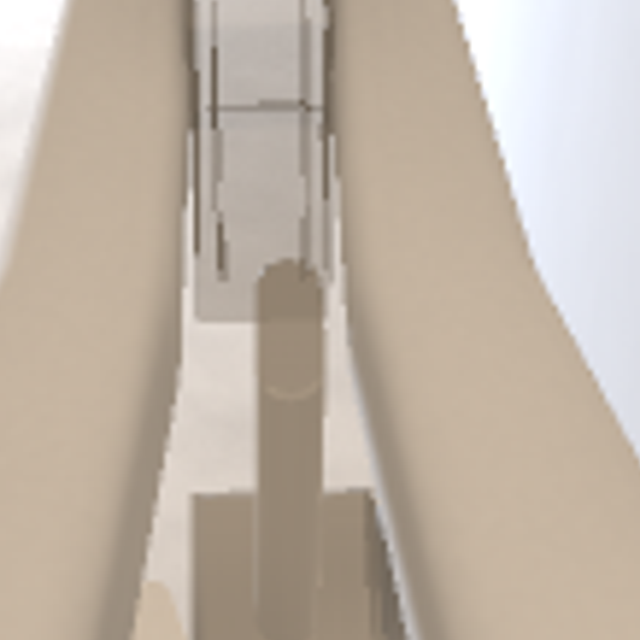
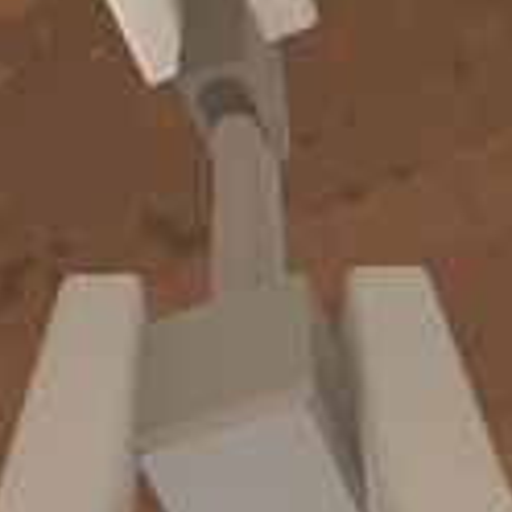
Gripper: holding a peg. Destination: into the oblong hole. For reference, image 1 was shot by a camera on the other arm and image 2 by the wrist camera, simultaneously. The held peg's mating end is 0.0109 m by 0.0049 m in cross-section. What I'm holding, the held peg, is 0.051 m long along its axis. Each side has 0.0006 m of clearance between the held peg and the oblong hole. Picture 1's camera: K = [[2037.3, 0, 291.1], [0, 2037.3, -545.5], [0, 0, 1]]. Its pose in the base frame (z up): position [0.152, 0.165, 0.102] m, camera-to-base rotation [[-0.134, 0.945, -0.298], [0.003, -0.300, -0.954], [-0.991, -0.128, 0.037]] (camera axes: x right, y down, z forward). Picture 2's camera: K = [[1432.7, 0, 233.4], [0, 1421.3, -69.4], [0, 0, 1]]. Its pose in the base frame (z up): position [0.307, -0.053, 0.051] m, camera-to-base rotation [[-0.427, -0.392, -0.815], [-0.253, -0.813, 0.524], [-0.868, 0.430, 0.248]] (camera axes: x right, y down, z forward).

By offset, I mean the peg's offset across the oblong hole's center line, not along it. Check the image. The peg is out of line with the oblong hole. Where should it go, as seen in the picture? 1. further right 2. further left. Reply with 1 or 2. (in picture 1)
2
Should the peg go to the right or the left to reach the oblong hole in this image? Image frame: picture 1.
The left
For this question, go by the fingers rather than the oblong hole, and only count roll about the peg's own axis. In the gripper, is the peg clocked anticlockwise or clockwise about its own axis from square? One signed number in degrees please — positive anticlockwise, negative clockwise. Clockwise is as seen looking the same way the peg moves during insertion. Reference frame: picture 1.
20.3
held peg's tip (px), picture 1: (289, 324)
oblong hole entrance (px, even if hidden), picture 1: (262, 224)
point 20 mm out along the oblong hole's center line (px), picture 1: (265, 395)
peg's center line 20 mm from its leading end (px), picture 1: (287, 476)
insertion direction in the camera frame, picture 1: [0.00, -0.83, -0.55]
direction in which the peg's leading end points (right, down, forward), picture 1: [0.01, -0.82, -0.57]
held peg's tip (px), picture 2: (247, 153)
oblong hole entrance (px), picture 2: (234, 120)
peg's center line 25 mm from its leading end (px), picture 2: (250, 289)
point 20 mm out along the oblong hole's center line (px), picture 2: (235, 209)
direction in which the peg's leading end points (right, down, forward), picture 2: [0.00, -0.37, 0.93]
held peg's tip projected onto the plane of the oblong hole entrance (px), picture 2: (246, 110)
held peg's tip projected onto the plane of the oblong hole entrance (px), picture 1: (289, 233)
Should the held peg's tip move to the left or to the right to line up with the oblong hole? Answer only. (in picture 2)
left
